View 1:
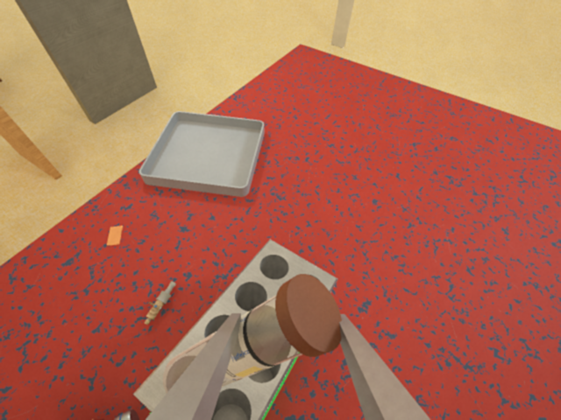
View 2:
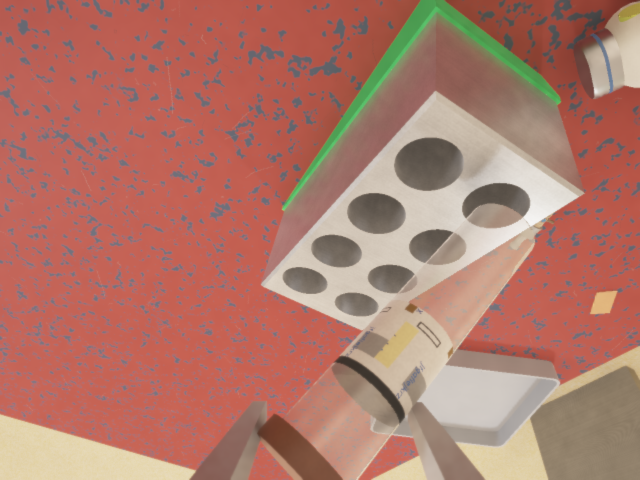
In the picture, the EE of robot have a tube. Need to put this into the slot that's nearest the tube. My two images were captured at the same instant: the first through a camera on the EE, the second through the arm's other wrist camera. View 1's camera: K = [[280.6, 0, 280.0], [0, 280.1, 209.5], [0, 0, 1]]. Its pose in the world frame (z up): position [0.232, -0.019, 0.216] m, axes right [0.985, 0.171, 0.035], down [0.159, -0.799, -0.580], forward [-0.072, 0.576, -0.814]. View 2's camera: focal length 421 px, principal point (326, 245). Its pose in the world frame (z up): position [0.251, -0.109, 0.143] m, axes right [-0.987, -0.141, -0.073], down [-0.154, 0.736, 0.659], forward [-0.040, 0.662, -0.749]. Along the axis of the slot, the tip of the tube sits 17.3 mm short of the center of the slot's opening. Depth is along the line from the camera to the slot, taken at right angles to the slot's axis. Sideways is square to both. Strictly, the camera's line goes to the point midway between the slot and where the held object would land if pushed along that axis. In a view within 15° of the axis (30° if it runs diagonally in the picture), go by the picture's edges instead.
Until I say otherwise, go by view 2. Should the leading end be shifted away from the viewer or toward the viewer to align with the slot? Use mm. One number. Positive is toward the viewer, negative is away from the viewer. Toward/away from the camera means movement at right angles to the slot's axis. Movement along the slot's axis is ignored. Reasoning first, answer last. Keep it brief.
View 2: leading end at (501, 230), slot at (495, 206)
View 1: leading end at (183, 376), slot at (187, 377)
Let g be the gap along the axis, d the offset away from view 2's camera, and s the offset to the right in view 2
s ≈ 1.4 mm
In view 2 it looks 9.6 mm out along the axis: 0.71 g + 0.7 d = 9.6
In view 1 it looks 1.4 mm out along the axis: 0.27 g + 0.94 d + 0.22 s = 1.4
Solving: g = 17.3 mm, d = -3.8 mm
Answer: -3.8

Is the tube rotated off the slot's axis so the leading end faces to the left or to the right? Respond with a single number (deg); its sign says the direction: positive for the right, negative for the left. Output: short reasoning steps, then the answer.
Leading end at (501, 230)
50 mm back along its center line: (431, 313)
If it were straight, that would be at (516, 343)
The difference has a component of 80.1 px to the left
At about 3.11 px/mm, that's 80.1 / 3.11 = 25.8 mm
Its rear end leans asin(25.8 / 50) = 31° that way, so its leading end points to the right
Answer: 31
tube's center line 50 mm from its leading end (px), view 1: (226, 355)
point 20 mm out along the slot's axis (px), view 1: (184, 368)
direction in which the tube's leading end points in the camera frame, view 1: [-0.65, 0.55, 0.53]
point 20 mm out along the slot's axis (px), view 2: (499, 241)
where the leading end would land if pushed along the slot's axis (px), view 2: (498, 200)
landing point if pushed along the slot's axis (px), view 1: (186, 383)
